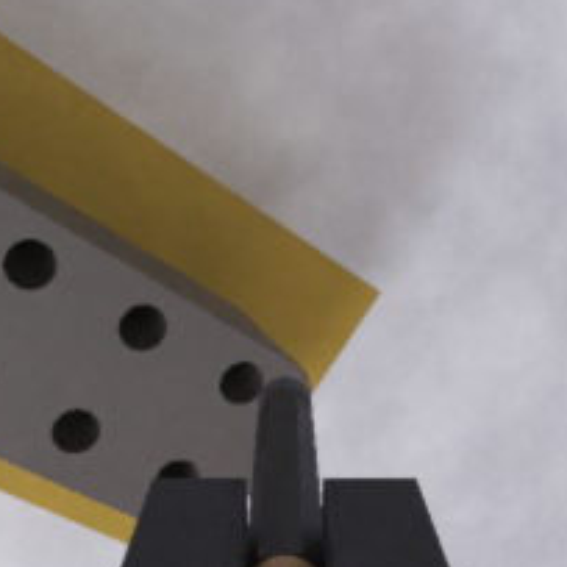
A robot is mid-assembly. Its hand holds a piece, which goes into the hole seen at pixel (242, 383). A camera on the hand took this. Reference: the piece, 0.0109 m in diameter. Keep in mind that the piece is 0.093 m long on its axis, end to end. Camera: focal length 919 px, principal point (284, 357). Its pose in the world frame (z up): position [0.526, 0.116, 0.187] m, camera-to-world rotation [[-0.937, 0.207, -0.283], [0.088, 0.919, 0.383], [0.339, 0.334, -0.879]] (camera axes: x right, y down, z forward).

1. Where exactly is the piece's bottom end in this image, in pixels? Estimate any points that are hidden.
(285, 401)

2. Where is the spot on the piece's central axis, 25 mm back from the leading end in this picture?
(285, 441)

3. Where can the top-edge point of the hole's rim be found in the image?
(241, 361)

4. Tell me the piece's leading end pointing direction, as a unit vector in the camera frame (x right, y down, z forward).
[0.00, -0.25, 0.97]

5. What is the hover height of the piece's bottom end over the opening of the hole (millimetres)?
40

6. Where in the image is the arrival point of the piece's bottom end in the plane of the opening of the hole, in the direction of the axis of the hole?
(229, 339)

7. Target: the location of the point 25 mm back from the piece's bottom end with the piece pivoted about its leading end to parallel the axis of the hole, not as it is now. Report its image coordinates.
(331, 452)

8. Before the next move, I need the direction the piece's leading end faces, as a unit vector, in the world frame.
[-0.33, 0.14, -0.93]

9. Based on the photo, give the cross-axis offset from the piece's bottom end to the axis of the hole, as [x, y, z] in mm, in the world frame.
[-1.8, 12.2, 0.0]

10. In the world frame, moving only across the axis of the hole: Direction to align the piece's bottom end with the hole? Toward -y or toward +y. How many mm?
12 mm +y

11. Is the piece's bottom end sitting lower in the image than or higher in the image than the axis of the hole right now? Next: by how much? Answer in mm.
12 mm higher

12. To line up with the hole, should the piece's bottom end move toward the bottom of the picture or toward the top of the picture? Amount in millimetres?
12 mm down

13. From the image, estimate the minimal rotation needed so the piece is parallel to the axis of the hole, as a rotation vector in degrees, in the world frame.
[-8, -19, 0]

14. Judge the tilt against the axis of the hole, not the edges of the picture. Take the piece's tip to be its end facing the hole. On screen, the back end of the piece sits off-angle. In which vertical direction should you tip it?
Down

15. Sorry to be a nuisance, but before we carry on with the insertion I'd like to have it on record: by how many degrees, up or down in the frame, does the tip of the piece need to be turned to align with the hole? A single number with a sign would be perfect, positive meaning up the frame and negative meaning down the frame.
+6.3°

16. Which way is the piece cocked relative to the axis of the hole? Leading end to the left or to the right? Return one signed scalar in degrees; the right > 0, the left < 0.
19.7
